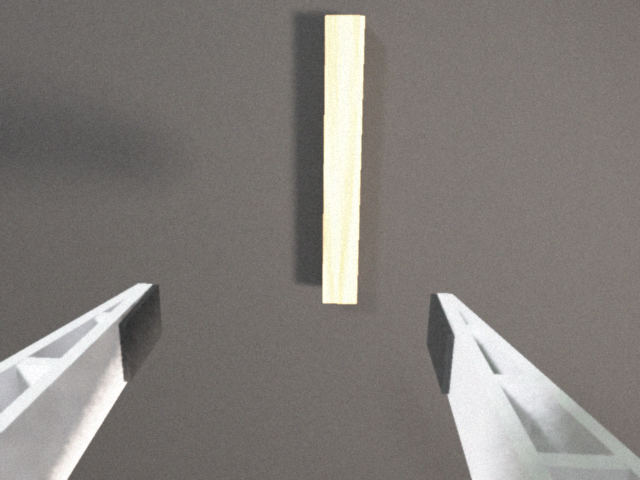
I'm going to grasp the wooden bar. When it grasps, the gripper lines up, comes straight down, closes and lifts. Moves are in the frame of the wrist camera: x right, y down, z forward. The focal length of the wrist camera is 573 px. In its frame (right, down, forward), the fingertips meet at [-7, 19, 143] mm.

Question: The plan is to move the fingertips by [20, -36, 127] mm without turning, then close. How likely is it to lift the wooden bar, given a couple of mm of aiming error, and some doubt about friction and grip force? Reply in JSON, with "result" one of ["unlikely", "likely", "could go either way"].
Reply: {"result": "likely"}
